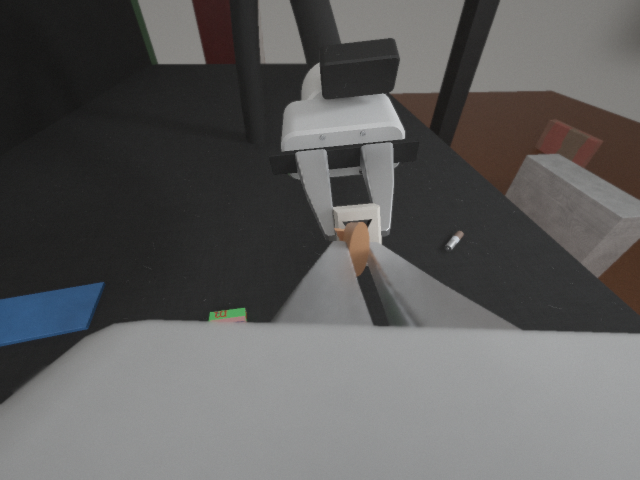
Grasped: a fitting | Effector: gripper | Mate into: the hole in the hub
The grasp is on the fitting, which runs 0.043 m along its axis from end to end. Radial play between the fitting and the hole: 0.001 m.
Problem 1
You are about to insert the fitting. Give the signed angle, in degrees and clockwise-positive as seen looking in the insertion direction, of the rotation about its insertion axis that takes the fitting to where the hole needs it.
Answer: -10°

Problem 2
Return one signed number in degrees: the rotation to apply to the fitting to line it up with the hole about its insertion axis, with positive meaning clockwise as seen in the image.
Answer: -10

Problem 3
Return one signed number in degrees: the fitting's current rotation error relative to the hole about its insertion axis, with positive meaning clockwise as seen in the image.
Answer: 10

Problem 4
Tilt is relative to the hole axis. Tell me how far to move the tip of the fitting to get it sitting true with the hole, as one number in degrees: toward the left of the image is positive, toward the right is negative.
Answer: -4°

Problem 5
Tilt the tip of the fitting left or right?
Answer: Right

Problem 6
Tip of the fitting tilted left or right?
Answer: Left

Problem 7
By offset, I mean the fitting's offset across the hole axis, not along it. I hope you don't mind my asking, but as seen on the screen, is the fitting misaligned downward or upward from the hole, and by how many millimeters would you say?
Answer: Downward, 3.2 mm

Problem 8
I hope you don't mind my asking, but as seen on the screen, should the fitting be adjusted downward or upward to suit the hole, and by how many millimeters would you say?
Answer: Upward, 3.2 mm

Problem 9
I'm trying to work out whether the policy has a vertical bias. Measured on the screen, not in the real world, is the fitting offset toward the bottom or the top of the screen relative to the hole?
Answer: Bottom

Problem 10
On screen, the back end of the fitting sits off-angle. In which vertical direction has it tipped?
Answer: Up

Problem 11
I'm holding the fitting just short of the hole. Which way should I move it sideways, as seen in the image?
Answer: Right.

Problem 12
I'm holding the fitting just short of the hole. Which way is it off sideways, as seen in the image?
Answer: Left.

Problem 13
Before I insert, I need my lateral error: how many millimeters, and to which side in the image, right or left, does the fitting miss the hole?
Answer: 8.2 mm, left
